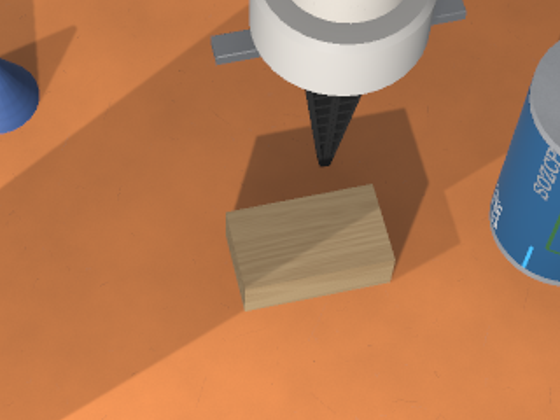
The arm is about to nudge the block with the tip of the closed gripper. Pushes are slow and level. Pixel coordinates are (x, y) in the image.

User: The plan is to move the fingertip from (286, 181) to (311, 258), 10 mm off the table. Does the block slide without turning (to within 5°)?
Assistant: Yes
